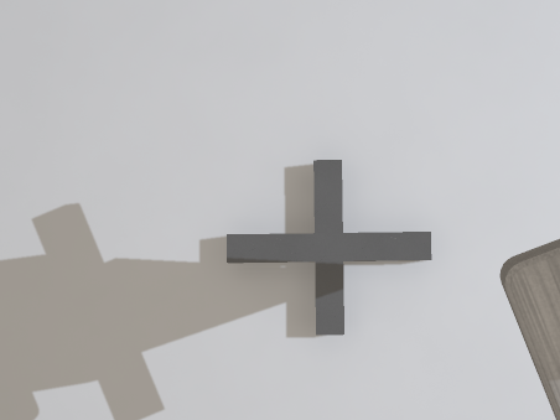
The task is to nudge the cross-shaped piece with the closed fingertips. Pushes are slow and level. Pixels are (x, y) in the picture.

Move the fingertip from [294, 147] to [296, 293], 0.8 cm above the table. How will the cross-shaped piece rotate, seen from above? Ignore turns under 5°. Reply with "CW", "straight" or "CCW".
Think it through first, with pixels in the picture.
In the picture, it goes mostly down.
The center of mass is at [328, 247].
The push's line passes left of the center of mass.
Pushing down, left of the center of mass, turns it counterclockwise.
Answer: CCW
